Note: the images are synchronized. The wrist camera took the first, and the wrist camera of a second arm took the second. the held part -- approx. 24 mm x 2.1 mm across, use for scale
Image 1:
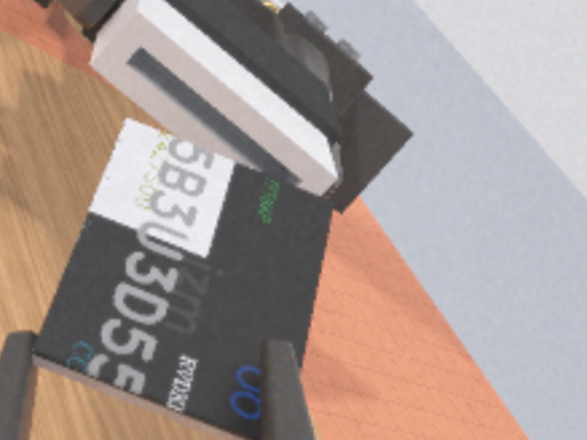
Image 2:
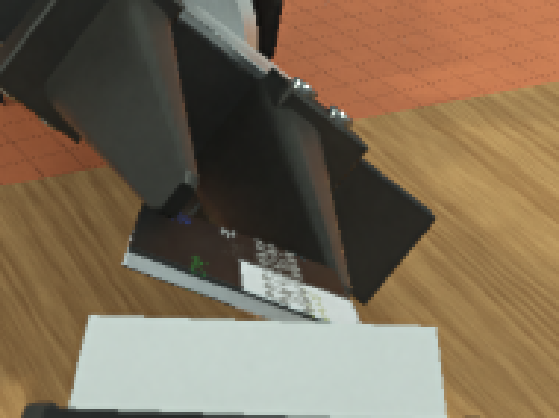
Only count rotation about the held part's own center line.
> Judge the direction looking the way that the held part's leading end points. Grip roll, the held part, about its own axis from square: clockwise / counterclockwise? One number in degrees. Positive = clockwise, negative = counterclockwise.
17
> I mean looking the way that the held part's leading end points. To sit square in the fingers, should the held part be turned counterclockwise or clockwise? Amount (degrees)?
17° counterclockwise
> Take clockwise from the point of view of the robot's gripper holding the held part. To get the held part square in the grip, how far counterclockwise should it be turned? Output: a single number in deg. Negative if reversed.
17
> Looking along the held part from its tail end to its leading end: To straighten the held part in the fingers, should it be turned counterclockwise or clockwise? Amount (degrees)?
17° counterclockwise
